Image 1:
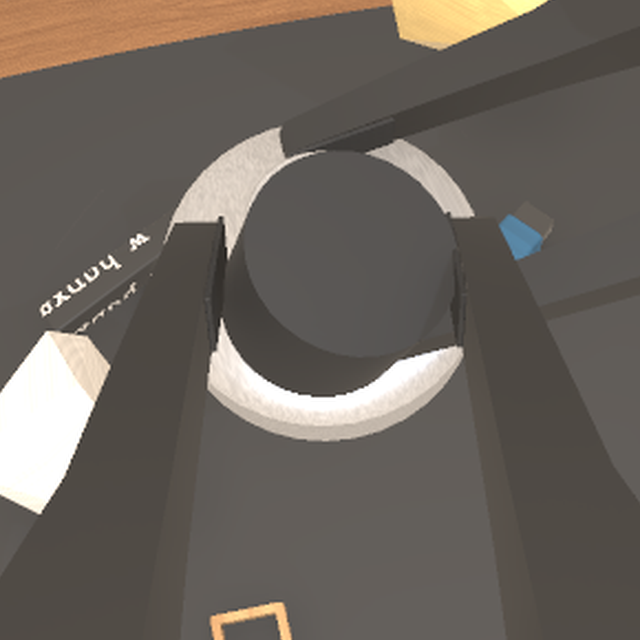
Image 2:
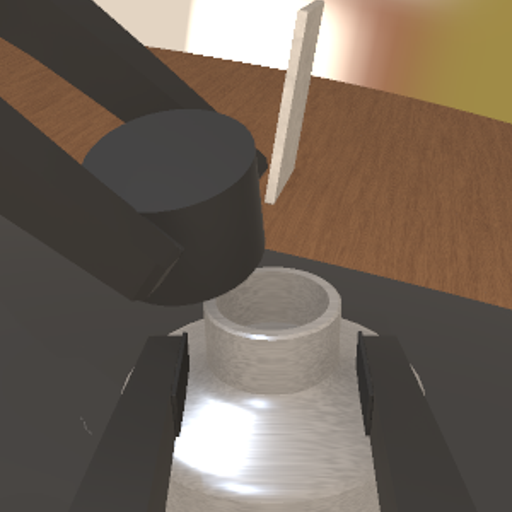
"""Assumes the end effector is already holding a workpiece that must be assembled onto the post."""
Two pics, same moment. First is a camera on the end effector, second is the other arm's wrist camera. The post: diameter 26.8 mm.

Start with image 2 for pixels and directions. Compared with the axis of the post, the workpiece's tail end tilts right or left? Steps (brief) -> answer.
Leading end at [185, 248]
20 mm back along its center line: [168, 167]
If it were straight, that would be at [179, 153]
The difference has a component of 9.6 px left
At about 5.49 px/mm, that's 9.6 / 5.49 = 1.7 mm
Its tail end leans asin(1.7 / 20) = 5° that way, so its leading end points right
Final answer: Left
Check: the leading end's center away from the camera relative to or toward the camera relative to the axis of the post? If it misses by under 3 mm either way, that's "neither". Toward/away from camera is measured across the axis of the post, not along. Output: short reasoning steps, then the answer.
Image 2: leading end at [185, 248], post at [272, 298]
Image 1: leading end at [315, 303], post at [320, 217]
Let g be the gap along the axis, d the offset away from image 2's camera, and s the offset to the right in image 2
s ≈ -16.5 mm
In image 2 it looks 10.0 mm out along the axis: 0.86 g + 0.51 d + 0.03 s = 10.0
In image 1 it looks -1.5 mm across the axis (right is positive): -0.93 d - 0.36 s = -1.5
Solving: g = 7.5 mm, d = 8.0 mm
Final answer: Away
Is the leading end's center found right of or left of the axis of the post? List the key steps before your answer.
Leading end at [185, 248], post at [272, 298]
Gap along the axis ≈ 7.5 mm
Pushed straight on, it lands at [188, 282]
Its miss has a component of 83.7 px left
Scale that way ≈ 5.08 px/mm
Offset = 83.7 / 5.08 = 16.5 mm
Final answer: Left
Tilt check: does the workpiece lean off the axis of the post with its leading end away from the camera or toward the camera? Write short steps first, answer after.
If it were straight, the workpiece would be seen about 63° from end-on
It's seen about 49° from end-on
Its tail end leans 63 - 49 = 14° toward the camera, so its leading end points away from the camera
Final answer: Away
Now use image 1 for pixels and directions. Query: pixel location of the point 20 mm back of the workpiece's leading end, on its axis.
[349, 256]
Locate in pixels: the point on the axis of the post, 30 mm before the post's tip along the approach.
[315, 135]
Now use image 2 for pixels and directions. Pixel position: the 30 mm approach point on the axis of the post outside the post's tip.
[272, 152]
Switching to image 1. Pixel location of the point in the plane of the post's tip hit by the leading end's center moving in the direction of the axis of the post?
[317, 317]
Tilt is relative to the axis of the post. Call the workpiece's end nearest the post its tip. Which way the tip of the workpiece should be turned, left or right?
It should be turned to the right.
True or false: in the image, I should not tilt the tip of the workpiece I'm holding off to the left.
True
